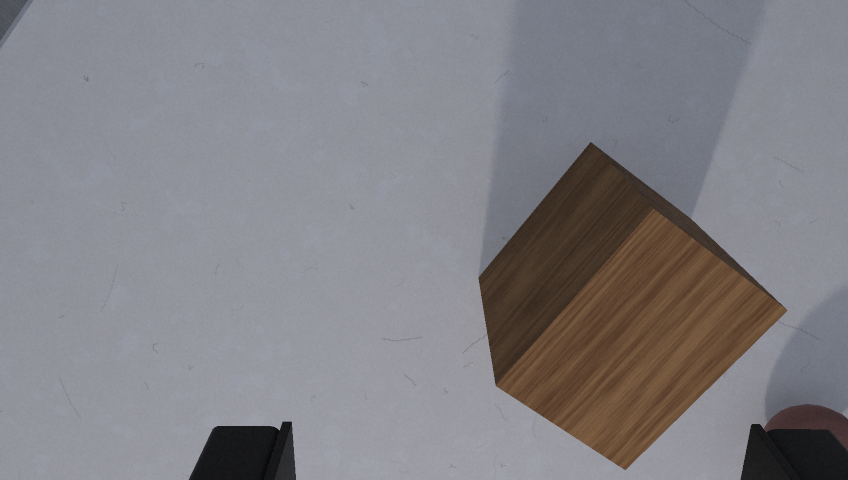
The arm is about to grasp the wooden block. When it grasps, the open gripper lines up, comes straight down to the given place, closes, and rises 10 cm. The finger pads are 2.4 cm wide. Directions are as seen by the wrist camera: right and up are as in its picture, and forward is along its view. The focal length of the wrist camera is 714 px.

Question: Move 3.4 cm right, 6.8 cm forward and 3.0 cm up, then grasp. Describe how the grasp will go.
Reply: It's held firmly, and lifts cleanly.
